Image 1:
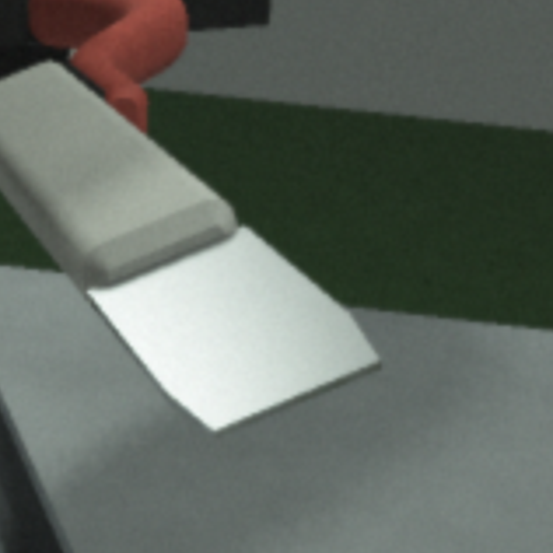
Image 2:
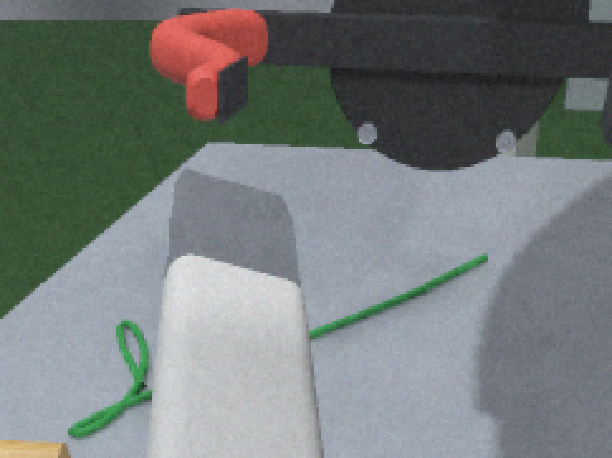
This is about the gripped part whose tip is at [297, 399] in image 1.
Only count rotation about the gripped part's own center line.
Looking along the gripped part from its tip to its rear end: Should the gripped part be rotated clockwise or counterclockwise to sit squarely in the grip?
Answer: clockwise
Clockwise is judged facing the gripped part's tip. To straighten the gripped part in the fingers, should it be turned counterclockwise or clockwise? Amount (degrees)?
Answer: 16° clockwise
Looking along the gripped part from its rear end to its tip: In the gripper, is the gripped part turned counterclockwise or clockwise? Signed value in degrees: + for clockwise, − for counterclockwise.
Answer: 16
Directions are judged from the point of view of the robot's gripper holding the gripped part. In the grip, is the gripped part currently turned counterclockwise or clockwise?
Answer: clockwise
